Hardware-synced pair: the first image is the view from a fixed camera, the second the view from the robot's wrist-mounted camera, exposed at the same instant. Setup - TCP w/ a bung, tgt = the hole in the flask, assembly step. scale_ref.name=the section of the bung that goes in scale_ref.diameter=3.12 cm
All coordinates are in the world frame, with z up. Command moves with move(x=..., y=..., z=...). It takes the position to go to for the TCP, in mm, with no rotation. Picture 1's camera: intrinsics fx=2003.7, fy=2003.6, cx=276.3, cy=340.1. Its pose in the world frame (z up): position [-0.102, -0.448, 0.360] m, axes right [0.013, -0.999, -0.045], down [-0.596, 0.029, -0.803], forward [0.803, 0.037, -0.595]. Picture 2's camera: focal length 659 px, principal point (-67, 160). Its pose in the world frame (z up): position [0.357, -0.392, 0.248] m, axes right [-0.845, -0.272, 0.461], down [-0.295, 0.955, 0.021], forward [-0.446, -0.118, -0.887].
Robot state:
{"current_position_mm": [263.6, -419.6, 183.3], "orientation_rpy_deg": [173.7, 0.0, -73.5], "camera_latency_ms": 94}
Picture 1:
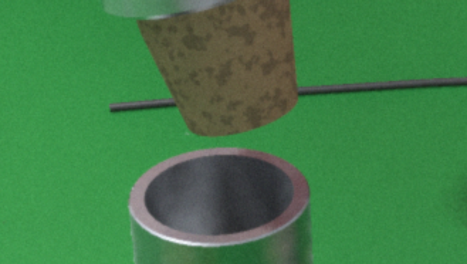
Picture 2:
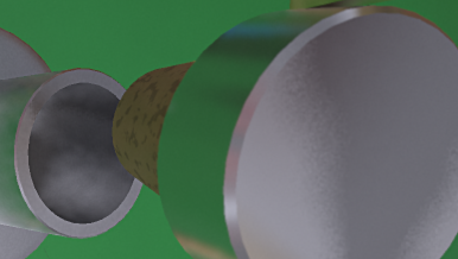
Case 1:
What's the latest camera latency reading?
94 ms

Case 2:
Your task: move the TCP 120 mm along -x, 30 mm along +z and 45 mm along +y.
move(x=143.6, y=-374.6, z=213.3)
